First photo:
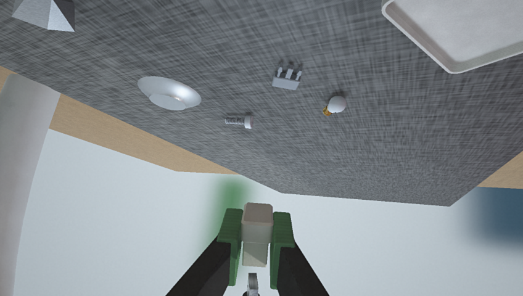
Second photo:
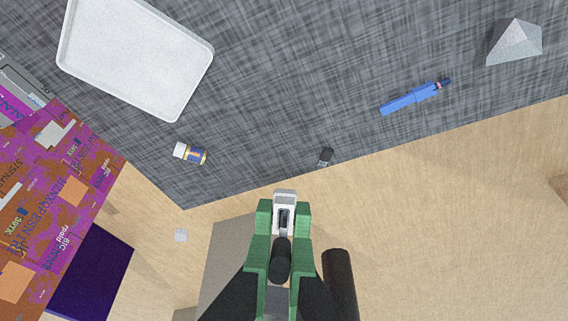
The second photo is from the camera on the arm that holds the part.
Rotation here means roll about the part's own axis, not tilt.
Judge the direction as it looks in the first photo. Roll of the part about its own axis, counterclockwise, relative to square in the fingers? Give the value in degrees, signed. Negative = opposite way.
6.9
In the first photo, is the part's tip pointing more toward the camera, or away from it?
Toward
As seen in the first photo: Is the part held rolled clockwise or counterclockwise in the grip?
Counterclockwise
